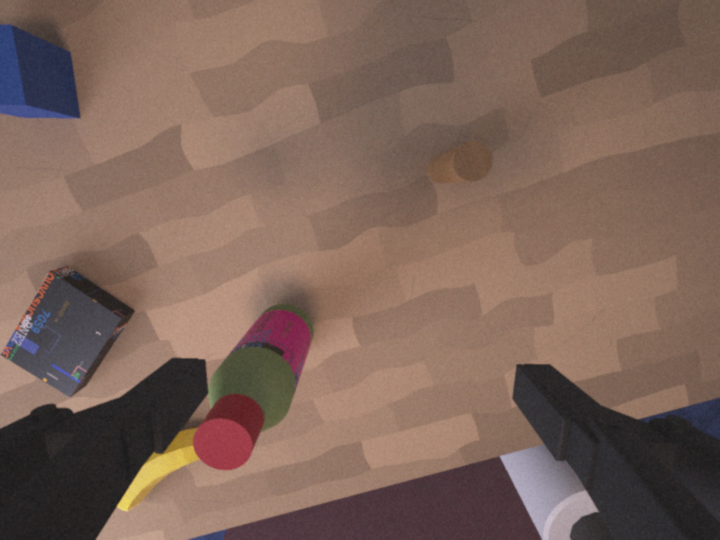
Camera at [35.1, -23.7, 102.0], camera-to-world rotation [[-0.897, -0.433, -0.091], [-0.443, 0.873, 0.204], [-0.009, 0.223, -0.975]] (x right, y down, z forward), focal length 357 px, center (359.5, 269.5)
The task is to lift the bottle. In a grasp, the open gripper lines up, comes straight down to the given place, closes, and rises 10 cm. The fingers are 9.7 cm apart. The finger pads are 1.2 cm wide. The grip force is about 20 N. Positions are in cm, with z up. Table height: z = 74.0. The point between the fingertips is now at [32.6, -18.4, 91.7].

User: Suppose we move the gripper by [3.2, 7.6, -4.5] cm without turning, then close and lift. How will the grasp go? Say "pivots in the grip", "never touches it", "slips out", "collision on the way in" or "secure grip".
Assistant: secure grip

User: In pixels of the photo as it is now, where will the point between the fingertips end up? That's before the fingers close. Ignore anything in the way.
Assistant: [230, 430]

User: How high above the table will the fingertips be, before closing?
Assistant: 13.2 cm
